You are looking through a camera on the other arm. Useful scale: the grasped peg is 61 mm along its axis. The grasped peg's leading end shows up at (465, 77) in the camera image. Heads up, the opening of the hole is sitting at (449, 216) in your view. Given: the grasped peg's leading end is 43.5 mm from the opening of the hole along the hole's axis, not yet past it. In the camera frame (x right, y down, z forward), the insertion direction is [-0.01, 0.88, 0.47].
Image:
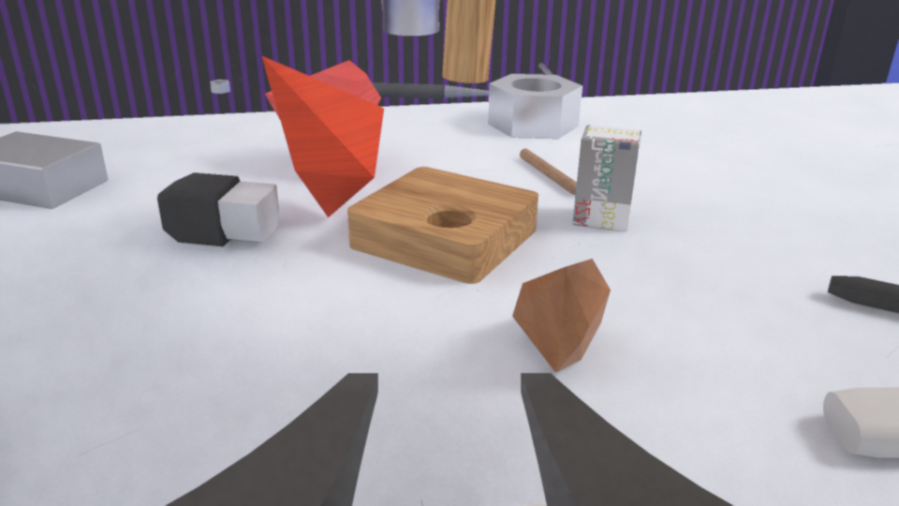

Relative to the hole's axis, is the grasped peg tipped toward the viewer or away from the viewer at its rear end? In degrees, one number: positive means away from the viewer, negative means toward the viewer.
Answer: 2
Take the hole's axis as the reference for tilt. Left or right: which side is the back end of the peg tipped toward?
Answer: Right
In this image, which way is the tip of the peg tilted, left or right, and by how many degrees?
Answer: Left, 3 degrees
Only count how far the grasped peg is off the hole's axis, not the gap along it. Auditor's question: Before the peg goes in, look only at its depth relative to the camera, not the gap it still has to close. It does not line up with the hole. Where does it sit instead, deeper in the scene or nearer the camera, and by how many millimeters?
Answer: Deeper in the scene, 6 mm
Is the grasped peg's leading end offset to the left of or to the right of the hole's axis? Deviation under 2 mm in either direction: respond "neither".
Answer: Right
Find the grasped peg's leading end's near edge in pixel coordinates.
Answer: (465, 82)
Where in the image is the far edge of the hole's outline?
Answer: (449, 206)
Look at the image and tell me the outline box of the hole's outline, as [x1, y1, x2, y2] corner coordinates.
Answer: [426, 206, 471, 225]
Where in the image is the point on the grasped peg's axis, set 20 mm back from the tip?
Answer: (470, 8)
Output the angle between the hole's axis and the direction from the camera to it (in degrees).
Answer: 65°
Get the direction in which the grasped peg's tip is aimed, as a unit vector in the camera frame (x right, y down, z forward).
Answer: [-0.07, 0.90, 0.43]
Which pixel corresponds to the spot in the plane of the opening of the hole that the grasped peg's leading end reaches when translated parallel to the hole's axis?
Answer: (462, 209)
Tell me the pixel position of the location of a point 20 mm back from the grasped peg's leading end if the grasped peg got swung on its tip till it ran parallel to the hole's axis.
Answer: (466, 8)
